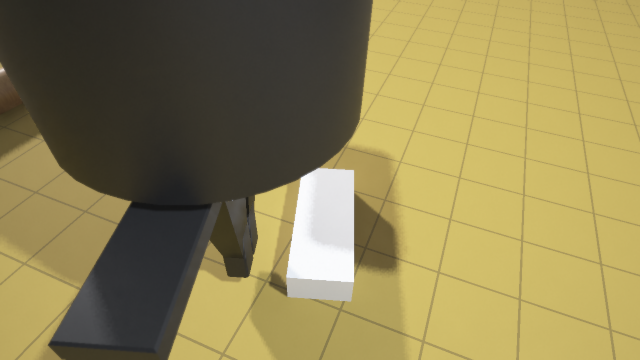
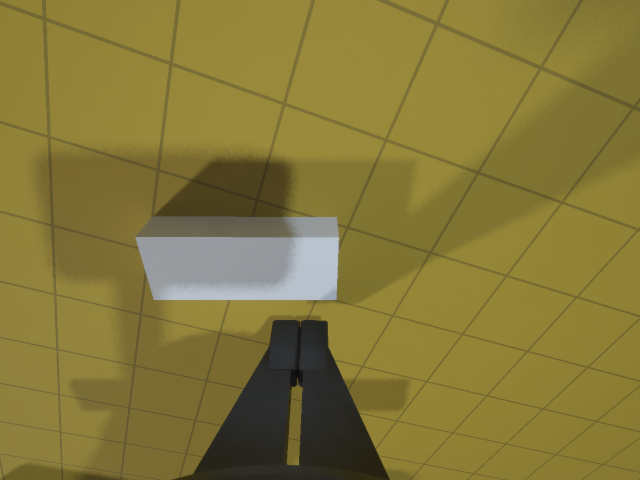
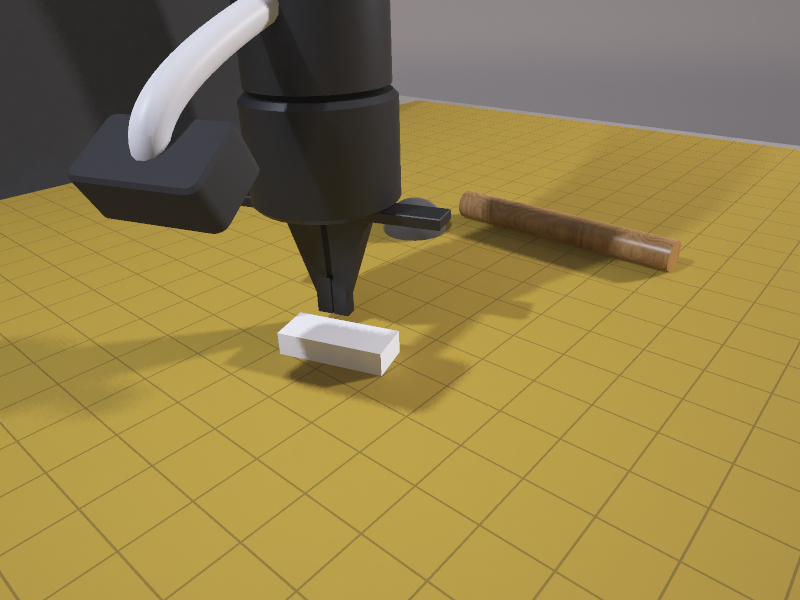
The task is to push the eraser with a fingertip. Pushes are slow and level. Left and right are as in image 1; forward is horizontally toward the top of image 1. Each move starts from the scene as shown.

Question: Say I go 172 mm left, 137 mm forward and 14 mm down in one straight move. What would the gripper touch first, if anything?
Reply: The table

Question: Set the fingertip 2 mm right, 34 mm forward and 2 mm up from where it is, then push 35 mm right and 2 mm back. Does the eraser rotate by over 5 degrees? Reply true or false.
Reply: true

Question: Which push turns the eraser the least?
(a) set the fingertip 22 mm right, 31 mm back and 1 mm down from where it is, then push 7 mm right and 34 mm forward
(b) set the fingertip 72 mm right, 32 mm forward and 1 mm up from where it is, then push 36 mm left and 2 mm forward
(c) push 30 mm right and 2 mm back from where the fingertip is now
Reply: (a)

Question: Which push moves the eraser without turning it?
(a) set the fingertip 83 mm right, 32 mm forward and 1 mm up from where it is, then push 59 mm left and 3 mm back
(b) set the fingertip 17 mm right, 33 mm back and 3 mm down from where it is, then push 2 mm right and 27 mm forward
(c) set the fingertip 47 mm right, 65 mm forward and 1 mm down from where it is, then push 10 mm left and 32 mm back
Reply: (c)

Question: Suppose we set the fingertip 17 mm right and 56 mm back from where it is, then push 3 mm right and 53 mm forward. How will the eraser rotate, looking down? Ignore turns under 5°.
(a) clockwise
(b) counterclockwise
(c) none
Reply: a

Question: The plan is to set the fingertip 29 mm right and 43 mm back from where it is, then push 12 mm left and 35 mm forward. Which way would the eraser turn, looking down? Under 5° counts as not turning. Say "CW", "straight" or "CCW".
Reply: CW

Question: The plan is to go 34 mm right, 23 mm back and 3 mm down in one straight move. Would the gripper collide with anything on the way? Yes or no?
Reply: Yes

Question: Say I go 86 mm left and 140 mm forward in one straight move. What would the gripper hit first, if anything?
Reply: Nothing

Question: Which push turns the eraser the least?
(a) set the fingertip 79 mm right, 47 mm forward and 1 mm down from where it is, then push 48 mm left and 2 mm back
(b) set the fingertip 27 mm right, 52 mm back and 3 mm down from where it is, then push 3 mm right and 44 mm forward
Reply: (b)
